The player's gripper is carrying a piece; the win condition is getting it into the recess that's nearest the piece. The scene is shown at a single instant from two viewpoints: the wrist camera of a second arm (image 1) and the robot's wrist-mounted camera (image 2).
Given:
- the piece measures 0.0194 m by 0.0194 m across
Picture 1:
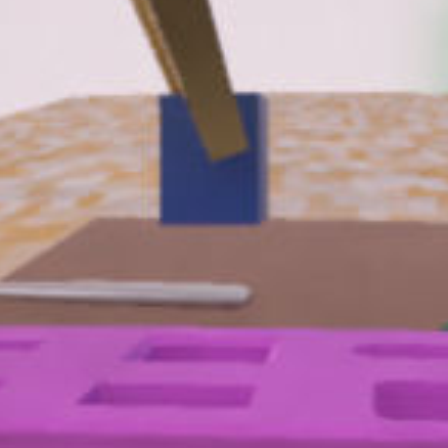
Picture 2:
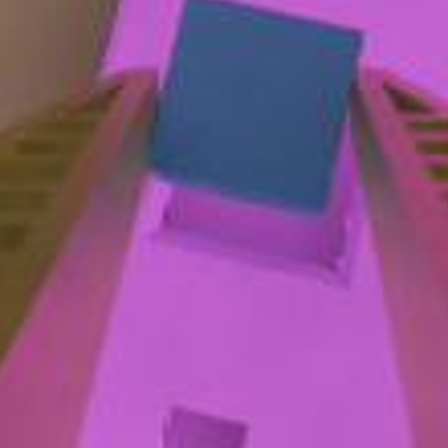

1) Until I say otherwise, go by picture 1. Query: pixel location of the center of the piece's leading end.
(216, 222)

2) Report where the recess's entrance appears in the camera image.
(205, 347)

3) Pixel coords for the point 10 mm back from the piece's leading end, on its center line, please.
(215, 172)

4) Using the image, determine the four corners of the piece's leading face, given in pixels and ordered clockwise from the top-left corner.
(160, 225), (177, 219), (268, 219), (259, 225)

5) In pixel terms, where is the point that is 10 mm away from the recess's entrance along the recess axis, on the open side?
(204, 299)

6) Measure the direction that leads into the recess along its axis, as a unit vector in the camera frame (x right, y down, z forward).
[0.00, 0.98, 0.21]

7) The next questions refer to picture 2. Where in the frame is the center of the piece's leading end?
(258, 122)

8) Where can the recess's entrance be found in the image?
(269, 158)

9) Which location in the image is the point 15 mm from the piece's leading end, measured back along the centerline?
(256, 110)

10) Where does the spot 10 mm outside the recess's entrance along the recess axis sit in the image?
(268, 153)

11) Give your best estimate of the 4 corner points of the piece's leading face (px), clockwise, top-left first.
(201, 28), (353, 63), (318, 219), (162, 182)

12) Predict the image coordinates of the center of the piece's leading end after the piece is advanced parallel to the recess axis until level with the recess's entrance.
(262, 139)

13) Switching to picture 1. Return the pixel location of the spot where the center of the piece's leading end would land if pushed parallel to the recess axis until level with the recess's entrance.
(217, 346)

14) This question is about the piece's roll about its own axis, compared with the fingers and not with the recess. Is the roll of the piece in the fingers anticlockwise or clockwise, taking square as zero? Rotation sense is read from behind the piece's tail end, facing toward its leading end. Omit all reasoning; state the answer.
clockwise

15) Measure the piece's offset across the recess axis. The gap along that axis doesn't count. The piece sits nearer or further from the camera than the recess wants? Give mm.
Further, 1.3 mm.

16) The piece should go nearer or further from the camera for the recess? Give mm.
Nearer, 1.3 mm.

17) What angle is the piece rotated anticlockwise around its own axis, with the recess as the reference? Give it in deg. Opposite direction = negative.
0

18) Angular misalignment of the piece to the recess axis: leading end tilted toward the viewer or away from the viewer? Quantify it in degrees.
0 degrees
